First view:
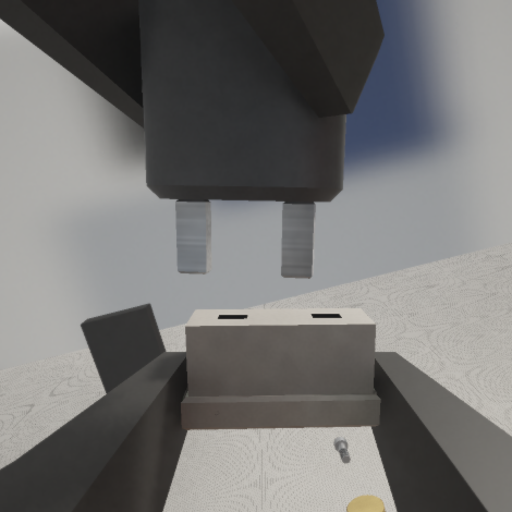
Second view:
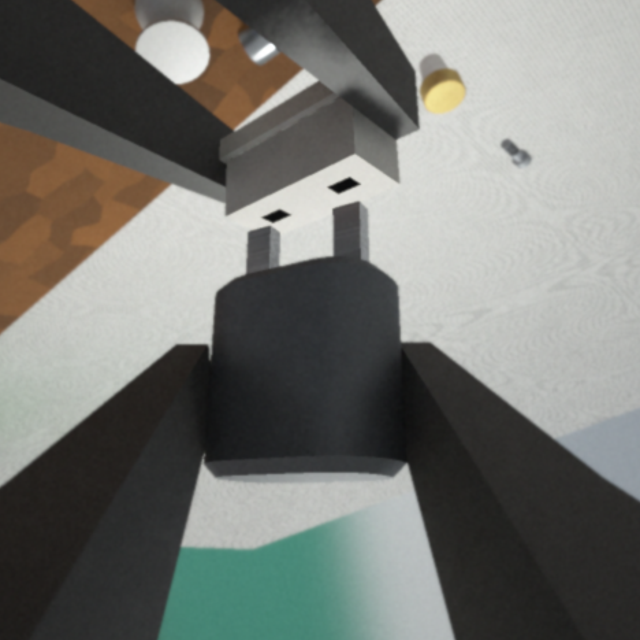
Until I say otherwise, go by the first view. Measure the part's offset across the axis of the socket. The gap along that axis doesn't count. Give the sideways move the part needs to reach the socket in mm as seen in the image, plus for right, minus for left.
+8 mm
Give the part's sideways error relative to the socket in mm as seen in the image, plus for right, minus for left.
-8 mm
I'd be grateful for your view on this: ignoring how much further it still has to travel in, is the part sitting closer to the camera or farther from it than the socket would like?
closer
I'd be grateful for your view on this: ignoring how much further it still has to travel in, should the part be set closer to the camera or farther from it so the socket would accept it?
farther
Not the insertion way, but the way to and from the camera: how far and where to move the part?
10 mm farther from the camera
